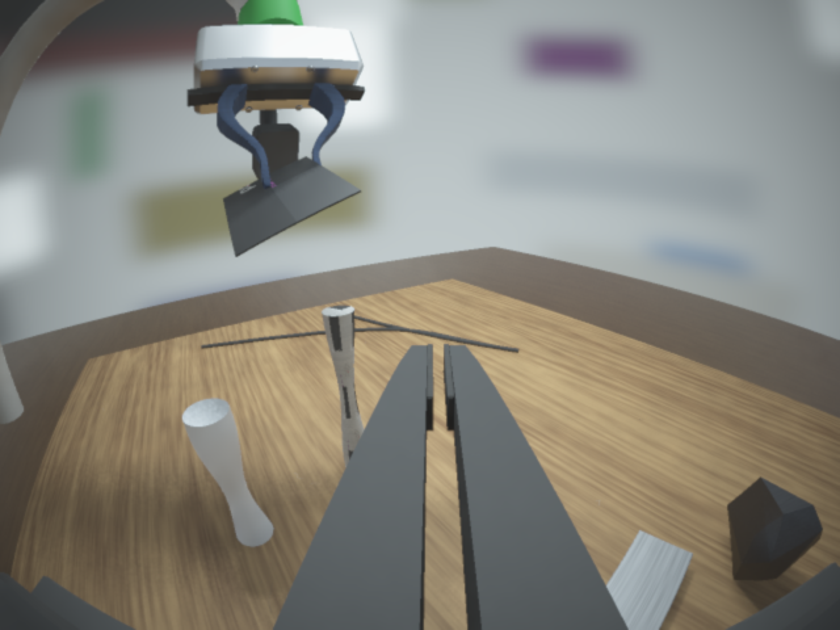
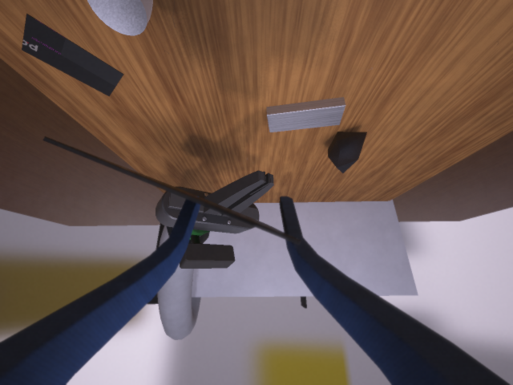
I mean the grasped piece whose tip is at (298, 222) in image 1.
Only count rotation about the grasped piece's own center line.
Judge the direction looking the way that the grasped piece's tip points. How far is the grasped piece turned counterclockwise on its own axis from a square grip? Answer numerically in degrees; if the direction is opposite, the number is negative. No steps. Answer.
-22
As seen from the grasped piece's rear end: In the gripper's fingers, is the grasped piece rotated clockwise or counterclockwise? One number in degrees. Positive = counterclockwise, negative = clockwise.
-22
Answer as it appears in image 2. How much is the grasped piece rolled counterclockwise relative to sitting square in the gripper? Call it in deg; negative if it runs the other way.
-22
